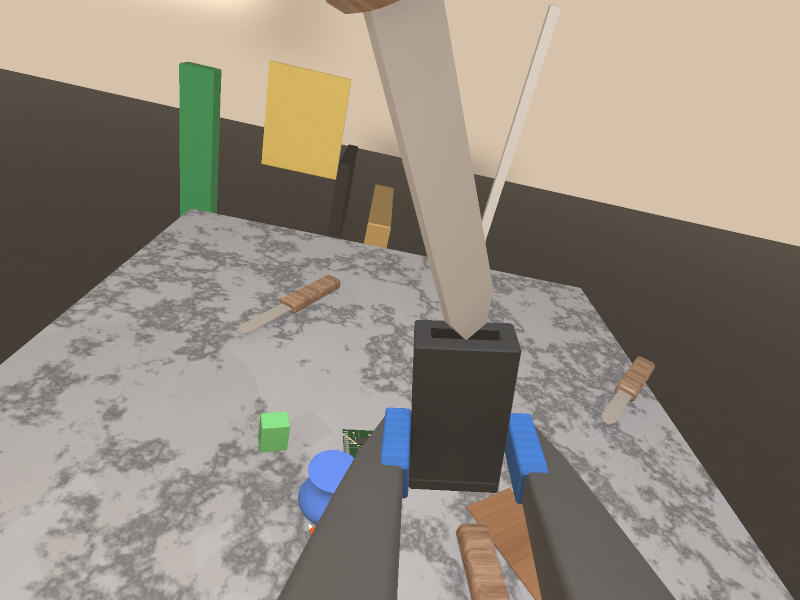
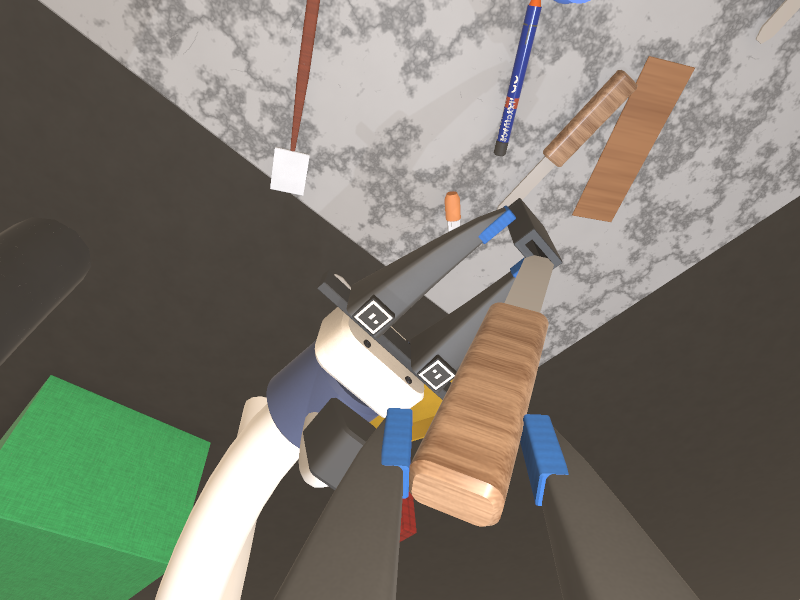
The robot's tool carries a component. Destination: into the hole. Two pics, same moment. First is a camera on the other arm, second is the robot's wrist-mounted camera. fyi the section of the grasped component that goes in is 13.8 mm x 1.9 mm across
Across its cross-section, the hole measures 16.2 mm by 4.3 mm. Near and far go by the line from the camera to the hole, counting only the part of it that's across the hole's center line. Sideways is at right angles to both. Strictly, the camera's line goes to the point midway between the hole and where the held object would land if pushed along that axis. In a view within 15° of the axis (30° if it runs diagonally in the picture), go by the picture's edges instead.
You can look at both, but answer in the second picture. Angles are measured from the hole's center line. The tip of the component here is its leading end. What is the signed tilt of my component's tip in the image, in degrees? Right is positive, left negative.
14°

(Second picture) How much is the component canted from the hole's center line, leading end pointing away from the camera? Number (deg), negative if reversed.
12

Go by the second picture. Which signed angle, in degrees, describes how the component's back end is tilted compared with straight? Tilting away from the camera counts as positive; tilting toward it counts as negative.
-12°

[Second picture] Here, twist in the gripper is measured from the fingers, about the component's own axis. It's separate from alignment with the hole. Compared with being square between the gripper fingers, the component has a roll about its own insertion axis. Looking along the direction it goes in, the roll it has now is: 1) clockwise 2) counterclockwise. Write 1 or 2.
1

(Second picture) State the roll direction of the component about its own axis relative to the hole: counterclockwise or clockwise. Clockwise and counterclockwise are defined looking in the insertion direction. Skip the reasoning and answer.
Counterclockwise

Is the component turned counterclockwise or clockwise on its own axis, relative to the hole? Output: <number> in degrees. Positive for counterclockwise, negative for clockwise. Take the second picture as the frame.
41

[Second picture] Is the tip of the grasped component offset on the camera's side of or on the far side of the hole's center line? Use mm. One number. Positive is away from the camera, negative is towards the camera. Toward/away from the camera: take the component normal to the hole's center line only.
2

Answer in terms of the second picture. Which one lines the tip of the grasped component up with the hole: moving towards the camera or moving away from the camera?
Towards
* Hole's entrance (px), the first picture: (465, 334)
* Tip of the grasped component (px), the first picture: (474, 330)
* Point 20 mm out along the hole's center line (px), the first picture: (473, 255)
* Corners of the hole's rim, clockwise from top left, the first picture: (431, 328), (499, 330), (501, 340), (431, 337)
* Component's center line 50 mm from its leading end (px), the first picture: (429, 120)
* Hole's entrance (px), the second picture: (538, 253)
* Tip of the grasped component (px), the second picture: (540, 257)
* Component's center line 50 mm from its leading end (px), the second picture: (525, 299)
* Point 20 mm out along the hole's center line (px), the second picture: (546, 271)
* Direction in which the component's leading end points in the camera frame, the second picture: [0.37, -0.41, 0.83]
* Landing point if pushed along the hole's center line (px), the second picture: (540, 256)
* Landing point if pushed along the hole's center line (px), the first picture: (474, 335)

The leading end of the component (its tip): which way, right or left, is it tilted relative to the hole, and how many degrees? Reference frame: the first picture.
Right, 13°

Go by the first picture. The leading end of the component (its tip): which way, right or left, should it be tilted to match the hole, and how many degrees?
Left, 13°

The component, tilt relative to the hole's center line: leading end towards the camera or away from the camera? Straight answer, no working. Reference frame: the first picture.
Away
